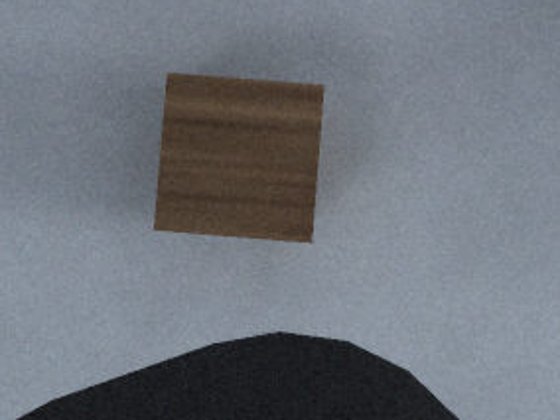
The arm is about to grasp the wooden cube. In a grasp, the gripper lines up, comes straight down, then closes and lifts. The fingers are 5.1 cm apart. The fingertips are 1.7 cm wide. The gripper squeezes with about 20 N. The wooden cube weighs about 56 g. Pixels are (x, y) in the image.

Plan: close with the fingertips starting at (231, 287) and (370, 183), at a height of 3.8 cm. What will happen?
It slips out as the fingers close.
